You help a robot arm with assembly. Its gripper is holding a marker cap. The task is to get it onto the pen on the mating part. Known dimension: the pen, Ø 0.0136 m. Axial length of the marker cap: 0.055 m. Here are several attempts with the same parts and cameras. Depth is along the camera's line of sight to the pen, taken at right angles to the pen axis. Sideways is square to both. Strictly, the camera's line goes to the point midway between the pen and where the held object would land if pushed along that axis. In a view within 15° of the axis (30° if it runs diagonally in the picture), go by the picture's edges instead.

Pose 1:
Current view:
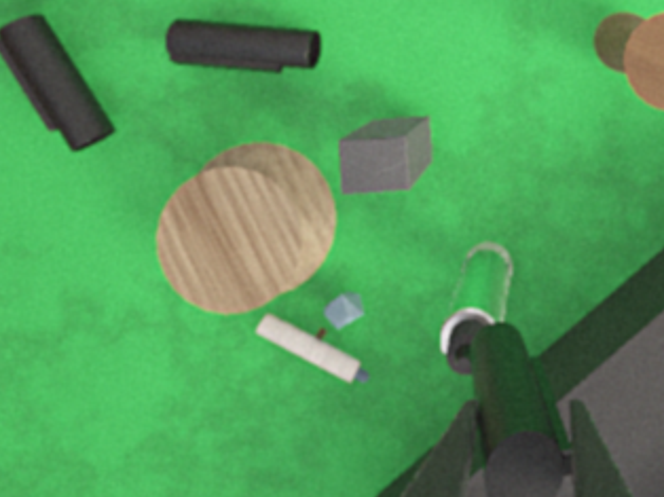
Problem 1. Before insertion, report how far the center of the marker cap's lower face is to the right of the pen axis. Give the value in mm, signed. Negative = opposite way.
8.7

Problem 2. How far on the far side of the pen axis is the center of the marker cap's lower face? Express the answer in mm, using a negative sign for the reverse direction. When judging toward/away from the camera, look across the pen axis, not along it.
-7.5

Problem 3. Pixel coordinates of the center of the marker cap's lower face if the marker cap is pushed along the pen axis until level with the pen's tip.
(498, 345)

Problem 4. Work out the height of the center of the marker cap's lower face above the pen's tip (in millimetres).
2.3 mm

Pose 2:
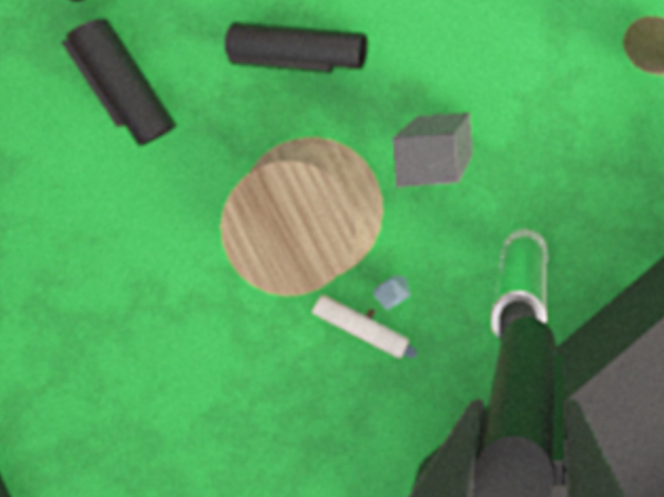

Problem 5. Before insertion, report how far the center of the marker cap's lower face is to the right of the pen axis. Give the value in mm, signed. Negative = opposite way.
3.8

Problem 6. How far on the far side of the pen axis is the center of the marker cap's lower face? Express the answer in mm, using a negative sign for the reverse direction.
-10.7

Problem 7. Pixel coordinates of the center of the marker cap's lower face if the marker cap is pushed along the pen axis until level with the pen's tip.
(530, 309)

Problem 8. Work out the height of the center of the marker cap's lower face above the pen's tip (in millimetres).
19.8 mm

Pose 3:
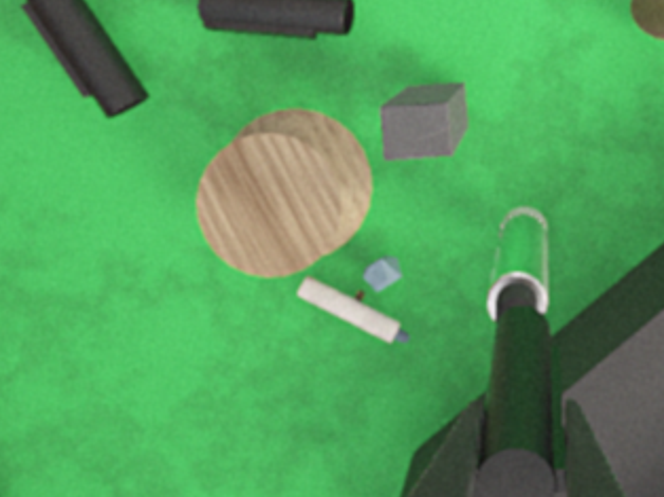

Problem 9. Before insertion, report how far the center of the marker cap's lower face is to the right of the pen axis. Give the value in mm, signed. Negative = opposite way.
2.6

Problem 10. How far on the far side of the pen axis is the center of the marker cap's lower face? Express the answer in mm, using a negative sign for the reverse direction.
-0.3

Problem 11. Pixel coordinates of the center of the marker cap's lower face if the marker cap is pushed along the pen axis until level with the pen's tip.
(523, 327)

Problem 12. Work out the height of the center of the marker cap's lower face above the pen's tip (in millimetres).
2.3 mm

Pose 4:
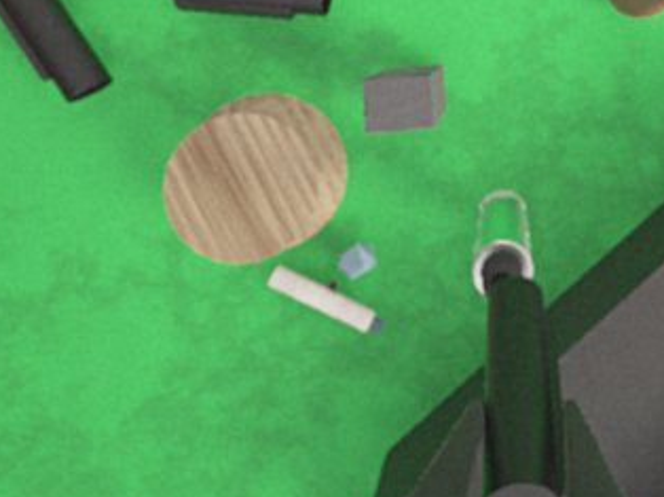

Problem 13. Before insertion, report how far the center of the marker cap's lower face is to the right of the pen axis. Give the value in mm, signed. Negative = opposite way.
3.9

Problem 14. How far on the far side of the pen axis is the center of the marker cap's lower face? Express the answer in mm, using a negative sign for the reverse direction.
0.5

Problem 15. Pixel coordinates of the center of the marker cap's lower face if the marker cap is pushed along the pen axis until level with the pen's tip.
(515, 292)

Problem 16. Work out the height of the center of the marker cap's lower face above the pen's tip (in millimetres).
2.9 mm

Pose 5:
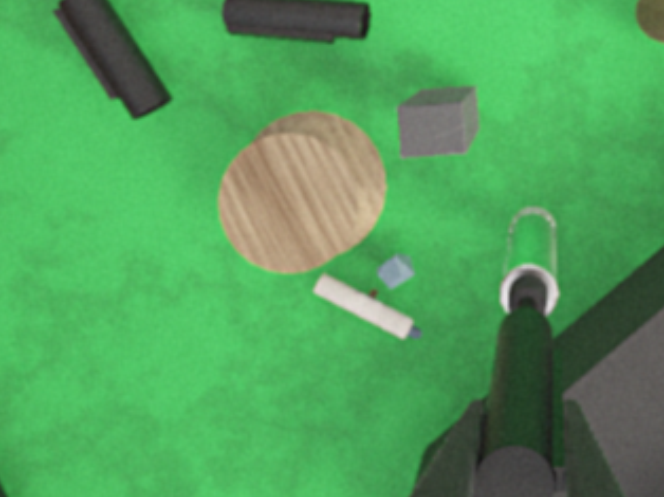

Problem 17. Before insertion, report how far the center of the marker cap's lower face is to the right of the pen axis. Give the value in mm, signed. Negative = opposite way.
0.0

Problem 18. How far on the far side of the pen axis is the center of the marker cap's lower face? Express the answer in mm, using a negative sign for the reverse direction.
0.0

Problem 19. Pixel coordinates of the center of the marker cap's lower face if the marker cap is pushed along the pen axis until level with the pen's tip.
(526, 316)

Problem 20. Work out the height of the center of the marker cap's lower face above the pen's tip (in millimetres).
10.3 mm

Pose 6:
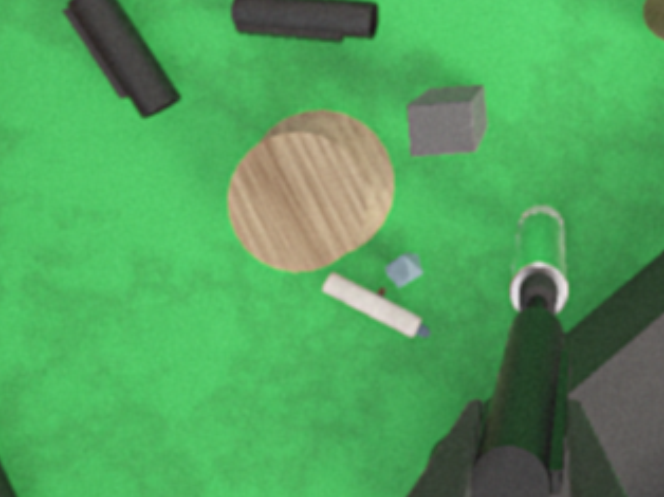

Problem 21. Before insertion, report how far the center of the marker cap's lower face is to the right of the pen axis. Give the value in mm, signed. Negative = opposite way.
0.0

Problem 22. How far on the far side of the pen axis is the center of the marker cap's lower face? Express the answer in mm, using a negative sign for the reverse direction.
0.1

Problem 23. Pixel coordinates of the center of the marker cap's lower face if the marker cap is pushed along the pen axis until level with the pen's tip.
(537, 314)

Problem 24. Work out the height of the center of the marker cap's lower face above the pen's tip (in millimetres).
11.1 mm

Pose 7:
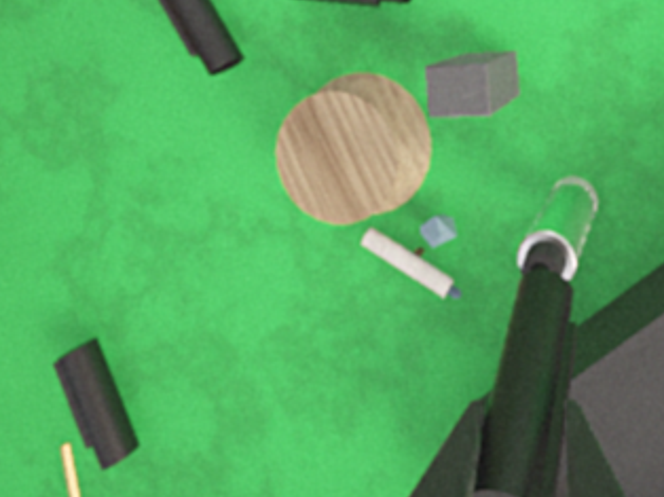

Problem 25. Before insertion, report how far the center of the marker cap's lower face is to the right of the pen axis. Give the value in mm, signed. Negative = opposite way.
3.5

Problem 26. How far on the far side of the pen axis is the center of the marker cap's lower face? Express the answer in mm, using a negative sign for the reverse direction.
-2.9

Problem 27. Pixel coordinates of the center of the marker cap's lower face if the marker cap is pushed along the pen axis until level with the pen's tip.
(550, 278)

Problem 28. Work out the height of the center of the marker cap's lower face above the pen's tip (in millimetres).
6.4 mm

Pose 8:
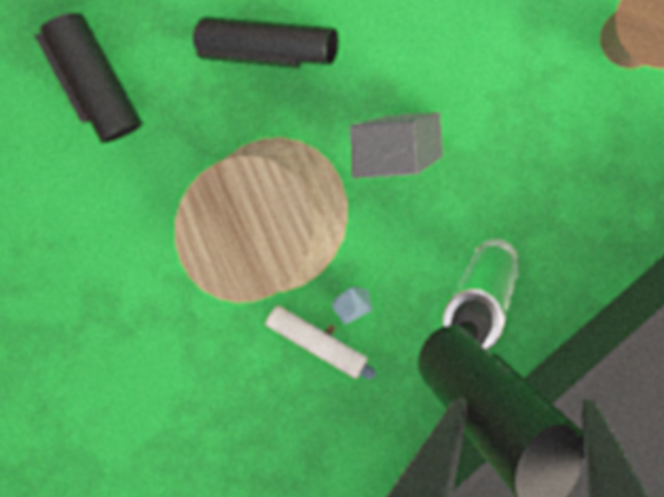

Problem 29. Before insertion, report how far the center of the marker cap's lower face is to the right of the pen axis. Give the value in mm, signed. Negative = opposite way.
-3.7

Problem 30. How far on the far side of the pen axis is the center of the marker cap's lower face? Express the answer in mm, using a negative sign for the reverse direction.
2.0

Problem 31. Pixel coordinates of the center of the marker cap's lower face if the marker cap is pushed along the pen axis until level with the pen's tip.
(450, 341)

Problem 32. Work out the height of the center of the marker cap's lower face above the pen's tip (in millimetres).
8.1 mm
